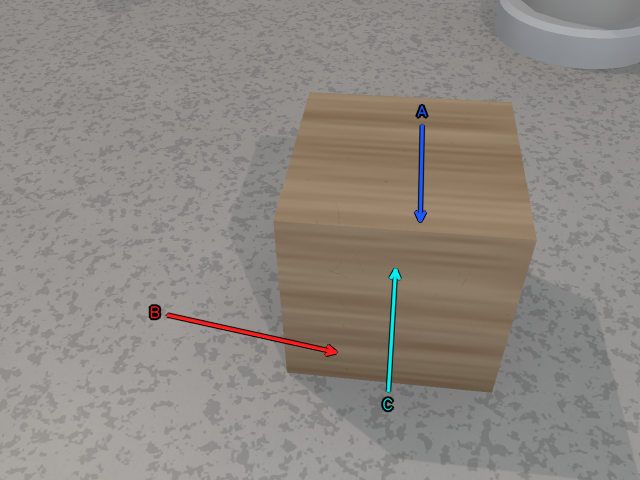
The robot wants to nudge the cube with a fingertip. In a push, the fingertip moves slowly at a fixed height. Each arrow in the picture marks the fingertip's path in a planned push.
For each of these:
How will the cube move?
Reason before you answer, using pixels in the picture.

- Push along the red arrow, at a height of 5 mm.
Center of mass: [398, 238]
Path: [167, 315] to [335, 352]
Looking along the push, its line passes 28 mm right of the center of mass.
Pushing on the right turns it counterclockwise.
Answer: It slides, and turns counterclockwise by about 20° (seen from above).
